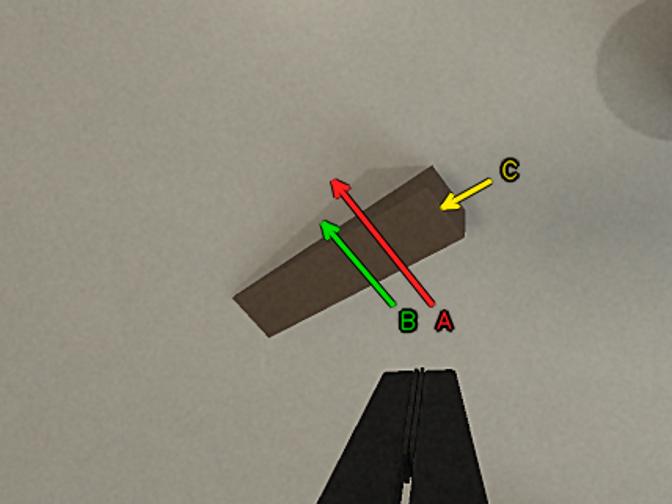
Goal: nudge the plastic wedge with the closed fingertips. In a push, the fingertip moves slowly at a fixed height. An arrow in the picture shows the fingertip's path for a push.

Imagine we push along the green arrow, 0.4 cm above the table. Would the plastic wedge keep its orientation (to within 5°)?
No
